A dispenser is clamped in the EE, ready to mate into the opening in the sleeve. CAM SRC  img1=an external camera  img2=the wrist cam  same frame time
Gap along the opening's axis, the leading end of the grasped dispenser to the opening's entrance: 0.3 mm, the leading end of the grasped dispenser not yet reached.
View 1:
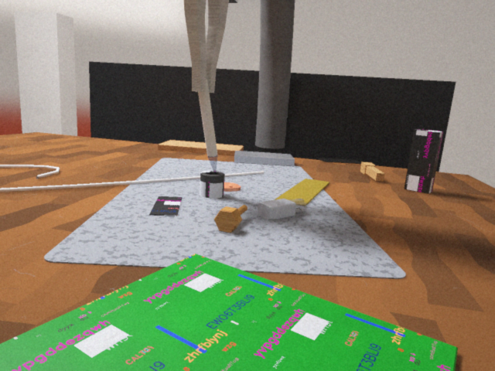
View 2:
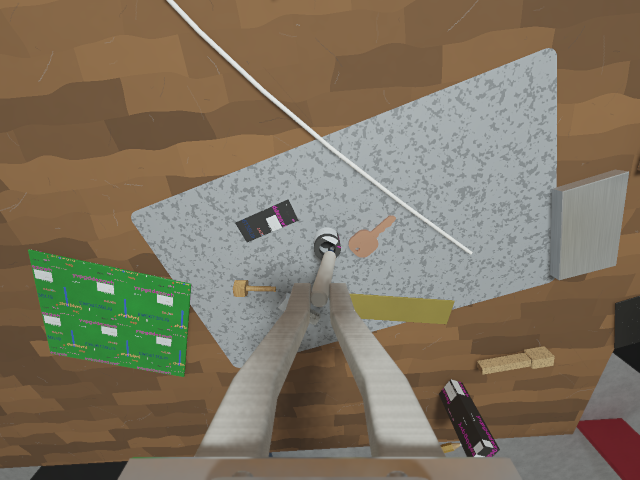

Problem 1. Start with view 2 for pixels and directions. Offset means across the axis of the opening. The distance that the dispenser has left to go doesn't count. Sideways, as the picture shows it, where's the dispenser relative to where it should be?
Too far right
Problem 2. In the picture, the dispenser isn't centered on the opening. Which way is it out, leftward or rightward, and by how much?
Rightward, 3.3 mm
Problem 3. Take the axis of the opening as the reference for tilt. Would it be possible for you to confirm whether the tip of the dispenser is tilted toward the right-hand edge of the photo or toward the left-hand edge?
It is tilted toward the right-hand edge.
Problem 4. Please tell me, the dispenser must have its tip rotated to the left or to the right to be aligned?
To the left.
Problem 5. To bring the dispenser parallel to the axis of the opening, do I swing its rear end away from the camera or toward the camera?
Away
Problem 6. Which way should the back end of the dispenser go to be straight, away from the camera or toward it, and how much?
Away from the camera, 9 degrees.
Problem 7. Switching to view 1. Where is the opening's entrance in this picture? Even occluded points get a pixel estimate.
x=212, y=173
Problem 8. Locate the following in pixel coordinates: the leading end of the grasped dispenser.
x=215, y=172
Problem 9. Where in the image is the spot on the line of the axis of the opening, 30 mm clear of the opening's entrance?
x=214, y=141
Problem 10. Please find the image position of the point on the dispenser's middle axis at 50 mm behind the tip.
x=207, y=120
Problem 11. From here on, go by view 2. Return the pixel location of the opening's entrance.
x=327, y=249
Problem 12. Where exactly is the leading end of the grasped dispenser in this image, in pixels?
x=331, y=250
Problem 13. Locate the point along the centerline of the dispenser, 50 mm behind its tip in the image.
x=325, y=272
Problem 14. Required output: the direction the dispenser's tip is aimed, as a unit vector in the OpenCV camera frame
[0.12, -0.26, 0.96]
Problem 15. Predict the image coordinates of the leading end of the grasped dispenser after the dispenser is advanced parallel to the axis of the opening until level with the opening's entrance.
x=331, y=250
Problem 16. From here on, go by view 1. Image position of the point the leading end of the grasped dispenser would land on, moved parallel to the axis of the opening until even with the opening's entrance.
x=215, y=172
